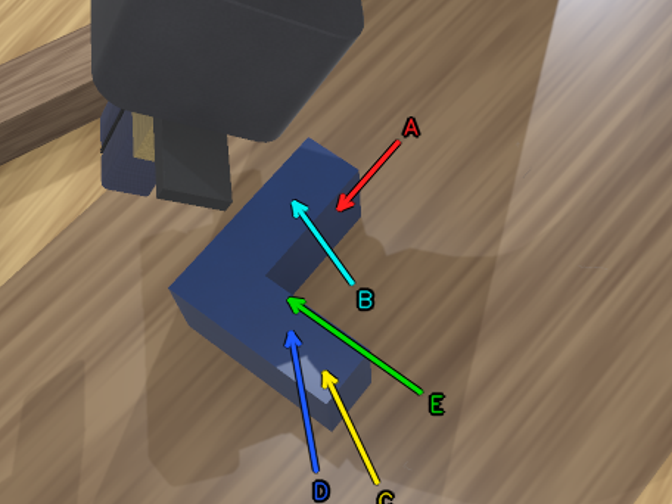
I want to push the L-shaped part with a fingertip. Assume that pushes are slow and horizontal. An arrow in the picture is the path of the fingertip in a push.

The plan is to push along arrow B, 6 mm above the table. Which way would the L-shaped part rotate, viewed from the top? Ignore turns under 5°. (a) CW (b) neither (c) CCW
c
